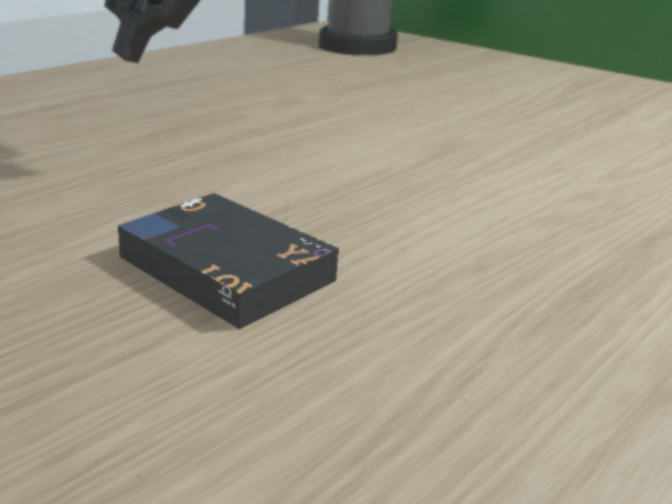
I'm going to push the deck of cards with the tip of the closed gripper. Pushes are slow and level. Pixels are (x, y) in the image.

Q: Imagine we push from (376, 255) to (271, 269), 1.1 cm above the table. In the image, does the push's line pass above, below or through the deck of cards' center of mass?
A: Below it

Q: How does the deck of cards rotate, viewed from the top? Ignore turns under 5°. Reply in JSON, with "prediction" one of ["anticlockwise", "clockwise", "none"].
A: {"prediction": "clockwise"}
